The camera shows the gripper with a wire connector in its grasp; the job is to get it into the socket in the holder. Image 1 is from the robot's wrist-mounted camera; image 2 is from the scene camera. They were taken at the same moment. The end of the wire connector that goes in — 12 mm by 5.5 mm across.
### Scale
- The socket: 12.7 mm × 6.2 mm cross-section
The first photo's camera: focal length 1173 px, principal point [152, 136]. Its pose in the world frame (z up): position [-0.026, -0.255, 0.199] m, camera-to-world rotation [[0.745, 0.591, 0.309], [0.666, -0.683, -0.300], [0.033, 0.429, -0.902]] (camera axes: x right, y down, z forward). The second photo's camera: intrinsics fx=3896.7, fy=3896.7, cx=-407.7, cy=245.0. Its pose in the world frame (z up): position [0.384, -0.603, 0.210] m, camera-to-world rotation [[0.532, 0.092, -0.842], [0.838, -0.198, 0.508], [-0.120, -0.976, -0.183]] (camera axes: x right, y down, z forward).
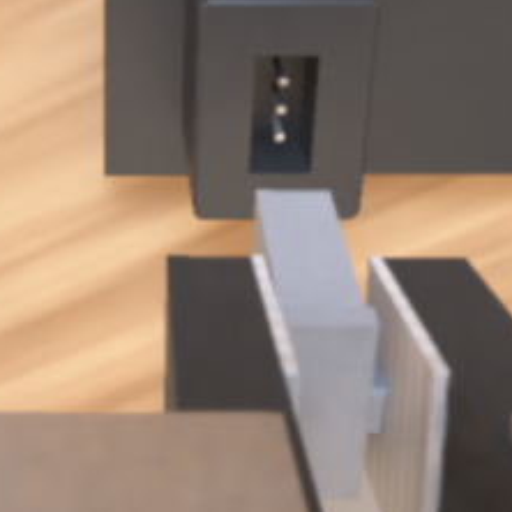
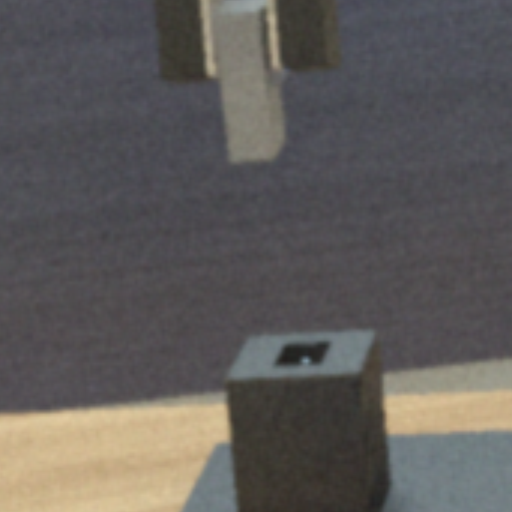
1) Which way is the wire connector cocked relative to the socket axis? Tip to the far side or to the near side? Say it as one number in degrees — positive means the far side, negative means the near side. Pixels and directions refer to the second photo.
0
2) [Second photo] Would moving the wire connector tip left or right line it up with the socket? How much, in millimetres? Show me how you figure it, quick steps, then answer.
Tip at [258, 152], socket at [302, 354]
Gap along the axis ≈ 26.3 mm
Pushed straight in, it lands at [276, 355]
Its miss has a component of 25.8 px left
Scale that way ≈ 7.99 px/mm
Offset = 25.8 / 7.99 = 3.2 mm
Final answer: right, 3.2 mm
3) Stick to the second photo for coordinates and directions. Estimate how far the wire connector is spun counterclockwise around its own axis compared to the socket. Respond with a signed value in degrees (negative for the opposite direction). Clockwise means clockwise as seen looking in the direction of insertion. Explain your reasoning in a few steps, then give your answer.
Across its tip, its midline runs from [236, 154] to [280, 150]
Matched to the socket, that would run from [236, 154] to [280, 150]
So it's rolled about 0°
Final answer: 0
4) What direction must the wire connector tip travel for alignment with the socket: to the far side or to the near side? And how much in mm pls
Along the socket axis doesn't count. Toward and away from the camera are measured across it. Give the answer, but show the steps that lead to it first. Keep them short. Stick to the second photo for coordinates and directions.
The second photo: tip at [258, 152], socket at [302, 354]
The first photo: tip at [287, 257], socket at [283, 116]
Let g be the gap along the axis, d the offset away from the second photo's camera, and s the offset to the right in the second photo
s ≈ -3.2 mm
In the second photo it looks 25.7 mm out along the axis: 0.97 g + 0.23 d = 25.7
In the first photo it looks 10.5 mm out along the axis: 0.43 g - 0.88 d + 0.19 s = 10.5
Solving: g = 26.4 mm, d = 0.3 mm
Final answer: near side, 0.3 mm
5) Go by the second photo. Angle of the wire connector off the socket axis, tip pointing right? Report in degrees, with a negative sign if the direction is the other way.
1
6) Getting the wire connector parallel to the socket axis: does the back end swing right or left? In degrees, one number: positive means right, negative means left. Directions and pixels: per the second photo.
1
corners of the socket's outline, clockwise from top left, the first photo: [255, 55], [320, 55], [310, 174], [248, 174]
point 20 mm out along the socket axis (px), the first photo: [316, 217]
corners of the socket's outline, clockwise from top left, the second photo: [283, 343], [332, 341], [321, 364], [271, 367]
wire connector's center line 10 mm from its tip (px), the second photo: [249, 75]
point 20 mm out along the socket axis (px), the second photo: [288, 200]
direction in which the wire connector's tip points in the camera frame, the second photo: [0.14, 0.97, 0.17]
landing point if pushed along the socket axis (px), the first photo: [250, 116]
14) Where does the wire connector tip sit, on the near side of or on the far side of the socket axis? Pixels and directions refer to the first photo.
near side
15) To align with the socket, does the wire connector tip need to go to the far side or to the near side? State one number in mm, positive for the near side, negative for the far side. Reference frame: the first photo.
-1.0
